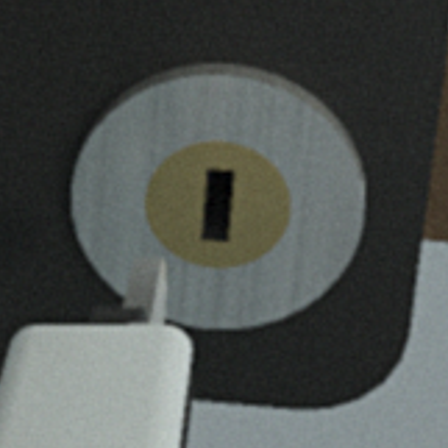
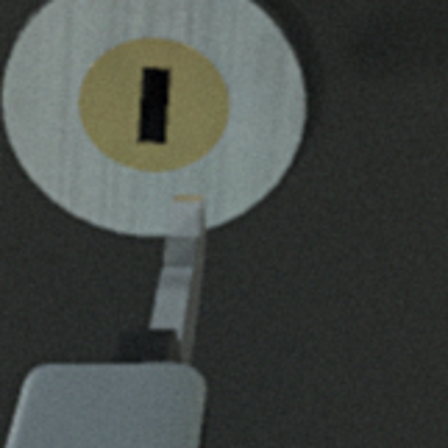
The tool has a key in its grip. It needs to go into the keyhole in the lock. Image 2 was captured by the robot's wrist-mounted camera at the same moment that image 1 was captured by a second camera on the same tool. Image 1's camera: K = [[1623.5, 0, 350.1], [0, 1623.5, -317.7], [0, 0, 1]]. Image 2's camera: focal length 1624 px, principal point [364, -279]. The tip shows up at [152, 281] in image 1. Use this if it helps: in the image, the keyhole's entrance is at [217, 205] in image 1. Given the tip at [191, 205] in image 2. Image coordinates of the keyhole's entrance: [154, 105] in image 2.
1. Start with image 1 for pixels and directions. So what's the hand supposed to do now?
Swing the key's tail end 10° away from the camera, pivoting on its tip. Roll it 6° clockwise, as seen from its tail end. Shift the key 4.4 mm right and 0.8 mm away from the camera. Then push it straight in.
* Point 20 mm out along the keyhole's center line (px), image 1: [195, 356]
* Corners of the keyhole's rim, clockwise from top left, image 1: [206, 167], [235, 170], [228, 242], [200, 239]
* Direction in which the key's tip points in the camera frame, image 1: [-0.03, -0.12, 0.99]
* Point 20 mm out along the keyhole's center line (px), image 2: [127, 241]
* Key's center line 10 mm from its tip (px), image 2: [176, 299]
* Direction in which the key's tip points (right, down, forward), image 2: [0.01, -0.44, 0.90]
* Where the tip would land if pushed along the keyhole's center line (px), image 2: [203, 121]
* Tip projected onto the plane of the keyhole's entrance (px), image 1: [170, 189]
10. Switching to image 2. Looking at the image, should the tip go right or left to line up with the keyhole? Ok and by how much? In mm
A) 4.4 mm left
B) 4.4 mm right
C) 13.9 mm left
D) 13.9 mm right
A
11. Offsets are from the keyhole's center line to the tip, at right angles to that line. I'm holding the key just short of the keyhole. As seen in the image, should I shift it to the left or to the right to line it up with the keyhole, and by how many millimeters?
To the left, 4.4 mm
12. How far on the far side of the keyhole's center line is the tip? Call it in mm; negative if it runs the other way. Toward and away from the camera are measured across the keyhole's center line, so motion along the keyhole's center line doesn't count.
0.8
